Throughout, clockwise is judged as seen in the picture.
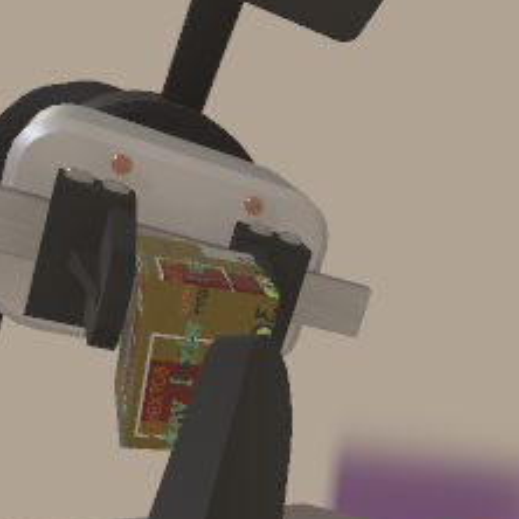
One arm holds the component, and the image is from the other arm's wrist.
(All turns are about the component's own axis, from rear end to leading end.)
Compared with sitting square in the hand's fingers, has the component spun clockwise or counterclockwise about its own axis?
counterclockwise
